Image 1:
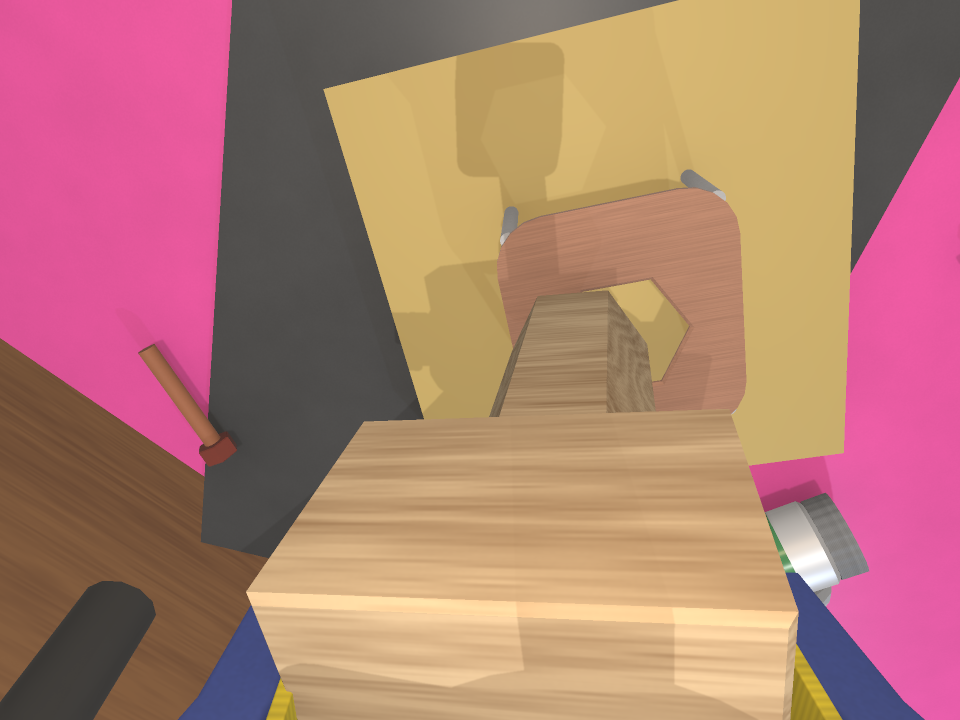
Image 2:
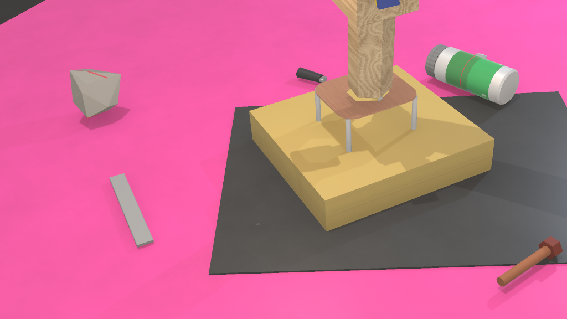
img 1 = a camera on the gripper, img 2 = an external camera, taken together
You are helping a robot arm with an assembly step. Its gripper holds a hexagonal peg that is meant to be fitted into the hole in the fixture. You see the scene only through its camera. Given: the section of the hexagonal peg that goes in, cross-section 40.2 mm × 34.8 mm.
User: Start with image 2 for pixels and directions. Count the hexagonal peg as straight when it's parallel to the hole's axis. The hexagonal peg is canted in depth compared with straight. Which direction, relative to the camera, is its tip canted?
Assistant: Away from the camera

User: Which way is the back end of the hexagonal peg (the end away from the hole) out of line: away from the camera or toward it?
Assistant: Toward it

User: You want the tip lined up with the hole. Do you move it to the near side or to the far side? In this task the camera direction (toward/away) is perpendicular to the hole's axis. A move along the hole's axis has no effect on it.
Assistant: Far side

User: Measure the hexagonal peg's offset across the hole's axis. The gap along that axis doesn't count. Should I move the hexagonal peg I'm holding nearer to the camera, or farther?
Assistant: I should move it farther.
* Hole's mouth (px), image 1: [623, 339]

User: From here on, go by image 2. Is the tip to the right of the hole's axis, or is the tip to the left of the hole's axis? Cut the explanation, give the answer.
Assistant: Right

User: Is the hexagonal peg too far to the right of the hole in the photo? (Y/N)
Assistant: Y
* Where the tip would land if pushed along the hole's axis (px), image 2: [370, 99]
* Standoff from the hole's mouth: 13 mm
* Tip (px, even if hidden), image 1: [577, 346]

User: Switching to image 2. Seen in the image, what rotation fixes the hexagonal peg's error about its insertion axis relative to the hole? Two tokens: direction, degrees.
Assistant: anticlockwise 3.8

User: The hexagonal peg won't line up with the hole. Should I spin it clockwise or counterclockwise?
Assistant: Spin it 3.8° counterclockwise.
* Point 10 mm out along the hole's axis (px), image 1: [628, 352]
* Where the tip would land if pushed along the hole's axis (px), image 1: [574, 329]
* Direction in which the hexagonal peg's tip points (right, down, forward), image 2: [0.07, 0.73, 0.68]
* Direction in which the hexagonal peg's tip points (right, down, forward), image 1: [0.19, -0.42, 0.89]
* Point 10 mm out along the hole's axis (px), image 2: [367, 81]
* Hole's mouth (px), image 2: [367, 90]
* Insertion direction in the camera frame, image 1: [0.07, -0.44, 0.89]
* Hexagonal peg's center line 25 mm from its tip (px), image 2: [370, 64]

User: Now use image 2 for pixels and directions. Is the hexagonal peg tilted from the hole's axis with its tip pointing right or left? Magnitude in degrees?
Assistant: 1.4° left
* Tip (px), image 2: [369, 87]

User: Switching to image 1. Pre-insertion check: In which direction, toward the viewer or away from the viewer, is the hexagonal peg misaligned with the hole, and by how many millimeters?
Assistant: Toward the viewer, 8 mm

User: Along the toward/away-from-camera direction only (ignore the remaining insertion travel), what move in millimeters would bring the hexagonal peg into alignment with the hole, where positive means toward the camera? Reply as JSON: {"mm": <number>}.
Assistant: {"mm": -8}
